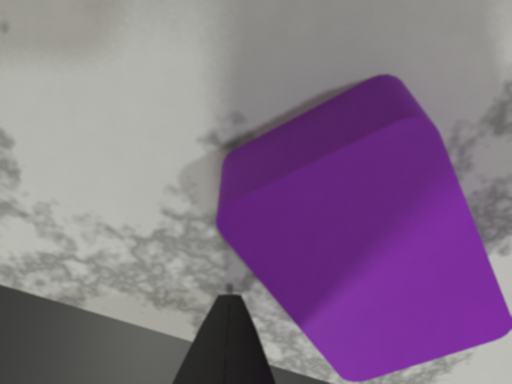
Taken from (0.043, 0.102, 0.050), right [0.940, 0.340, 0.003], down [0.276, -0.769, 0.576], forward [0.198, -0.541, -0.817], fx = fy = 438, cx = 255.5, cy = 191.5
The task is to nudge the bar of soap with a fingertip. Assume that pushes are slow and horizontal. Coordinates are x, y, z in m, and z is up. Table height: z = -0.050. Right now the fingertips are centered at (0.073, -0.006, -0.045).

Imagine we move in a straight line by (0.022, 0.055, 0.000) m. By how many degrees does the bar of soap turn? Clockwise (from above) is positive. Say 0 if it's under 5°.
31

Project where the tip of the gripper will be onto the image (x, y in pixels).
(372, 194)

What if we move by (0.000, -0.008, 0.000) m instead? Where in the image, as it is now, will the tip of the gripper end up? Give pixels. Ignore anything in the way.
(223, 319)

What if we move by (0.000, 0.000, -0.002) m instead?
(230, 299)

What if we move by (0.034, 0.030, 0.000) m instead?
(366, 267)
